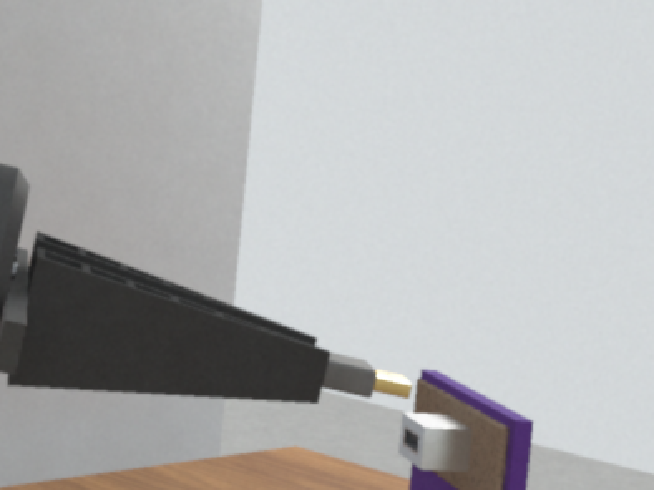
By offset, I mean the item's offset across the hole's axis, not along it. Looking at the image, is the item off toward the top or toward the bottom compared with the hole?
It's off toward the top of the image.
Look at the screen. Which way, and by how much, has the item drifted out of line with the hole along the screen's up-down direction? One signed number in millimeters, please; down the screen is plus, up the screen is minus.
-15.9 mm
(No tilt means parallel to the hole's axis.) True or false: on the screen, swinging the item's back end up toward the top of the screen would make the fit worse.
True
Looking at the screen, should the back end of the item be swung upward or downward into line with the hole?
downward
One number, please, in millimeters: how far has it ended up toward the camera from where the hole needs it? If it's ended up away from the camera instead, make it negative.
-4.3 mm
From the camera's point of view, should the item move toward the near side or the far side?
Toward the near side.
